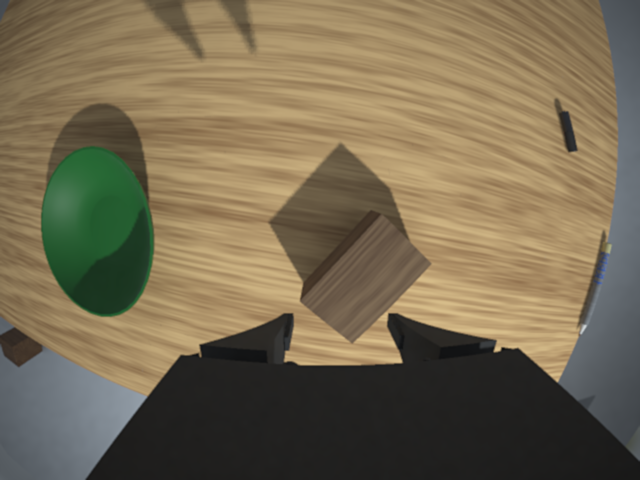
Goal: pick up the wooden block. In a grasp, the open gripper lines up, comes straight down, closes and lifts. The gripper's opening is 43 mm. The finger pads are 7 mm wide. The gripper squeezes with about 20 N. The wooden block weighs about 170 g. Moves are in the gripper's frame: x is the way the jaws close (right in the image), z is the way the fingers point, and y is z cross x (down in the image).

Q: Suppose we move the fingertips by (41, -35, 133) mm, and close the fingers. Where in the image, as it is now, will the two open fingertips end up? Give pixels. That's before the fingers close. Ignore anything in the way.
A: (353, 217) and (400, 218)

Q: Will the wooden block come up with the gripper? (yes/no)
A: no

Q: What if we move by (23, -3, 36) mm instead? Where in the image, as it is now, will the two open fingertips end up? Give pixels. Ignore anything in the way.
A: (338, 288) and (411, 287)

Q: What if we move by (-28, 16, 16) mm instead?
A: (246, 332) and (326, 335)
